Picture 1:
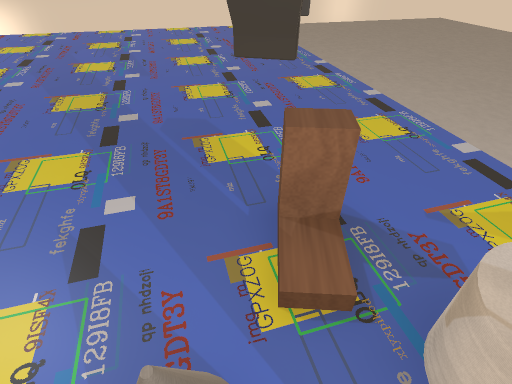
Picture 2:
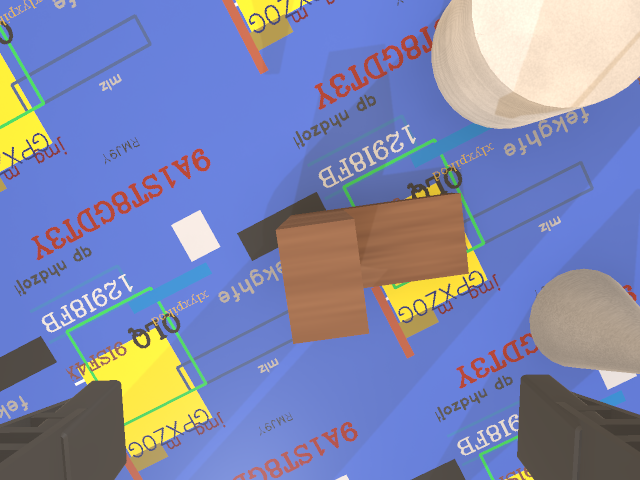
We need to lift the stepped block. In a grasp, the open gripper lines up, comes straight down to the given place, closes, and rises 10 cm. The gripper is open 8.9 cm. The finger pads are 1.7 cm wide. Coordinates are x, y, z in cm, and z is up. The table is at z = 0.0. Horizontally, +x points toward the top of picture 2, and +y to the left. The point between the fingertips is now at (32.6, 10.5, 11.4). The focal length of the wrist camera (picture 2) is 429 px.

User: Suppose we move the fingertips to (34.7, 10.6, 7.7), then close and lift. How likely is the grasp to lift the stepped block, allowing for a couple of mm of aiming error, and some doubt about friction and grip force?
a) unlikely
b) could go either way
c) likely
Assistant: a

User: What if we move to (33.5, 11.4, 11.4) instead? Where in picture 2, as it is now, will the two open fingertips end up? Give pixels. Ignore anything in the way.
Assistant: (85, 380) and (482, 375)

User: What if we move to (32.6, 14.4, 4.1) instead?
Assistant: (111, 322) and (336, 319)

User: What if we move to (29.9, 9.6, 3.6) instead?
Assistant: (236, 380) and (451, 377)
